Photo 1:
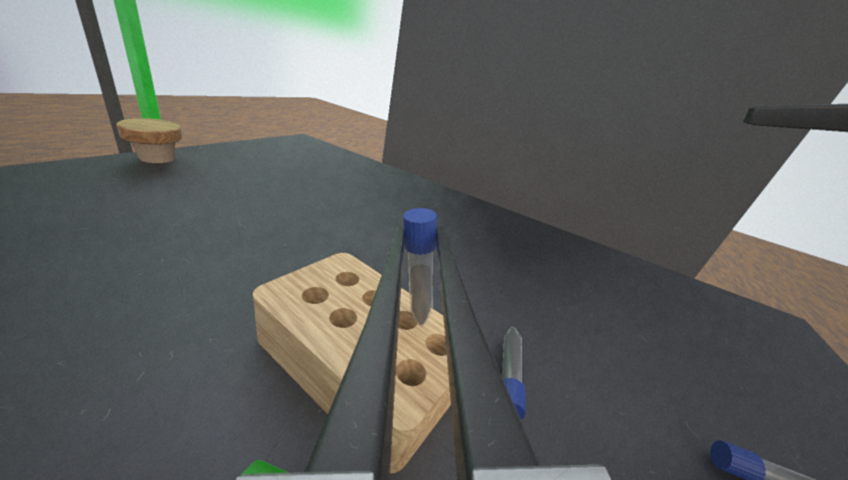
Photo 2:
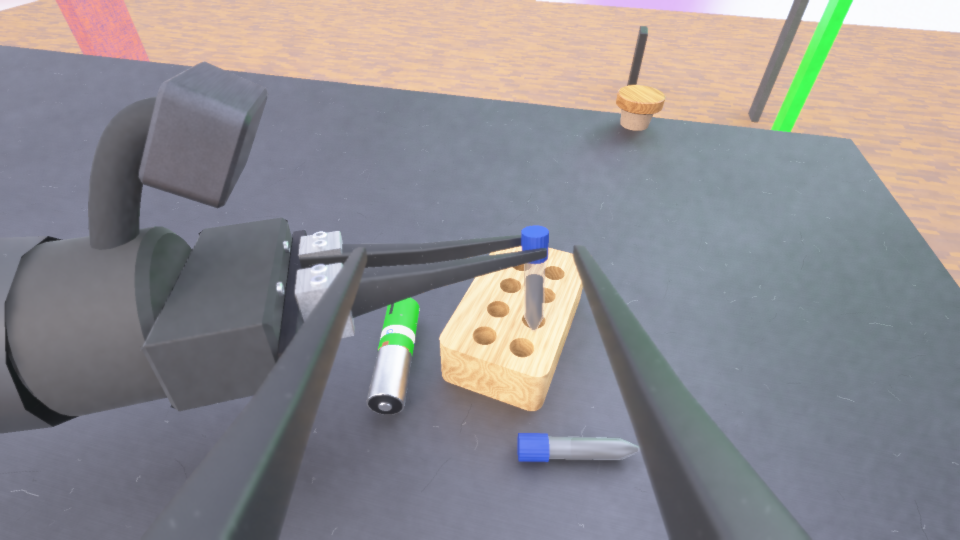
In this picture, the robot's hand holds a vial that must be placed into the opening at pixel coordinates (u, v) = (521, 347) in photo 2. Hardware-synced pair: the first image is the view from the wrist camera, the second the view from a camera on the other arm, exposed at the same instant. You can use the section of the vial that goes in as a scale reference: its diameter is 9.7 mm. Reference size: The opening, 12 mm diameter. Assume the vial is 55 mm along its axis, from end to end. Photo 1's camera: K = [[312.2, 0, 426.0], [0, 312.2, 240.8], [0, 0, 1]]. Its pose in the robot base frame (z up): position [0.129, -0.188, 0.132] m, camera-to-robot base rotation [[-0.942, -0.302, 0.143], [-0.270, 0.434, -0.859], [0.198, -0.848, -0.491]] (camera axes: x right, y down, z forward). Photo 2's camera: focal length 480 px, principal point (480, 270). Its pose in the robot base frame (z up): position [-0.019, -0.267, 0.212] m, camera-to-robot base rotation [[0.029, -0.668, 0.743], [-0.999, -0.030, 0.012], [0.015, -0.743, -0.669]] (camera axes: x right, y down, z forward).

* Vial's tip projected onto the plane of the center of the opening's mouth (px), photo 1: (420, 326)
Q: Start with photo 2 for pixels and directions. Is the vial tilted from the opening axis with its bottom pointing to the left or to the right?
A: Right
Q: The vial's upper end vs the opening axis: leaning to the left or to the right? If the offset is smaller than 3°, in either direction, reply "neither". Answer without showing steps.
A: Left
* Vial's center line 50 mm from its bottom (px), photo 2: (535, 241)
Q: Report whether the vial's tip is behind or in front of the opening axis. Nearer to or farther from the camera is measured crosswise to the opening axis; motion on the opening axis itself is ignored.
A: Behind
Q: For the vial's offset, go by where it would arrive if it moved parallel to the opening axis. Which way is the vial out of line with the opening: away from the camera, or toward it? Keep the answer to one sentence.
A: It is out of line away from the camera.
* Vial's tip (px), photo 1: (421, 324)
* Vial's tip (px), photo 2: (533, 330)
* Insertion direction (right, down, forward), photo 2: [-0.01, 0.74, 0.67]
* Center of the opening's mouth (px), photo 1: (438, 344)
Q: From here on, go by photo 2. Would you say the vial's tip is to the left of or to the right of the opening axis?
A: Right
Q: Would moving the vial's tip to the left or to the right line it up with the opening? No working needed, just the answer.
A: Left
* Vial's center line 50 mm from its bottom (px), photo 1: (420, 227)
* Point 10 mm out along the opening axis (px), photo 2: (523, 333)
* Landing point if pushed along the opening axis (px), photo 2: (533, 331)
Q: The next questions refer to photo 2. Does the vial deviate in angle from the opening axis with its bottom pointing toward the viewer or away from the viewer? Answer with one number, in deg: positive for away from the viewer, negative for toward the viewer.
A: -10
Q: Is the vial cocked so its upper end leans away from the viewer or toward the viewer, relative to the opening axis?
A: Away
